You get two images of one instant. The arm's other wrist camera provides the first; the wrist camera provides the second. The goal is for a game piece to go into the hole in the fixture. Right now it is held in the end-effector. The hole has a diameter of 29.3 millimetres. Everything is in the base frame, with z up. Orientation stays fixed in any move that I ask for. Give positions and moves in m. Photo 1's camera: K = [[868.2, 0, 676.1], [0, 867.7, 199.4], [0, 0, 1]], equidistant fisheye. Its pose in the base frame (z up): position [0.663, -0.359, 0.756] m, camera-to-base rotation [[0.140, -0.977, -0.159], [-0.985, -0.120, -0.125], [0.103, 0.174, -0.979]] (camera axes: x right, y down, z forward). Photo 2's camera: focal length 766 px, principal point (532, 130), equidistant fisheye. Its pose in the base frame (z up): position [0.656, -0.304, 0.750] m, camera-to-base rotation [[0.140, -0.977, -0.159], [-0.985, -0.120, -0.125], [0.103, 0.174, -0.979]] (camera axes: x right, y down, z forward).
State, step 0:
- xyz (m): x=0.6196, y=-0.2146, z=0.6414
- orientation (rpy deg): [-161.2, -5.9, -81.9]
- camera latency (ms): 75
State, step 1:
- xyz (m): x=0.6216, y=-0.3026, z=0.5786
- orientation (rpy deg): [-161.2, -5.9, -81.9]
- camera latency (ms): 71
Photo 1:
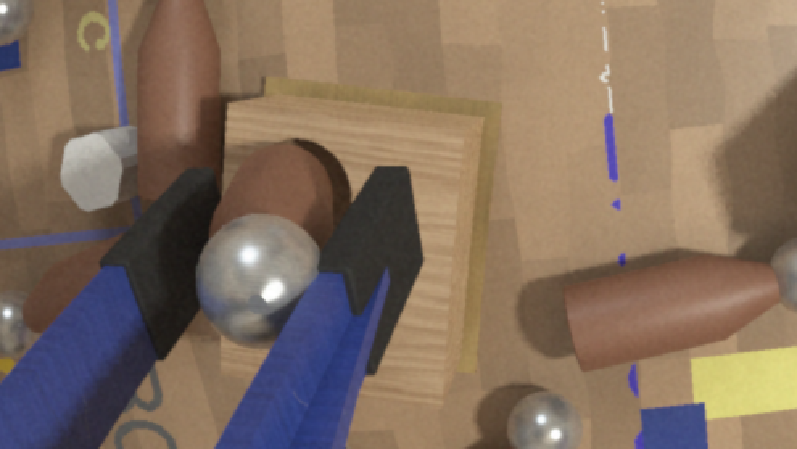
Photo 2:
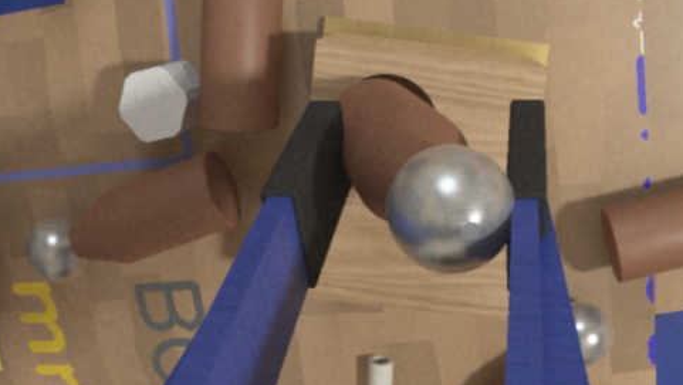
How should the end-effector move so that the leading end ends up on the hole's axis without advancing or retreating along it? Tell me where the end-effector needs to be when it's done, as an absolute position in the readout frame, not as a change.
x=0.6207, y=-0.3049, z=0.5786
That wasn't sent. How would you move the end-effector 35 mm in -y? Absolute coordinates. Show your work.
Now at x=0.6216, y=-0.3026, z=0.5786
Move by x=0.0000, y=-0.0350, z=0.0000
x: 0.6216 + 0.0000 = 0.6216
y: -0.3026 - 0.0350 = -0.3376
z: 0.5786 + 0.0000 = 0.5786
Answer: x=0.6216, y=-0.3376, z=0.5786
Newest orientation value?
[-161.2, -5.9, -81.9]
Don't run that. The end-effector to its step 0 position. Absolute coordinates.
x=0.6196, y=-0.2146, z=0.6414
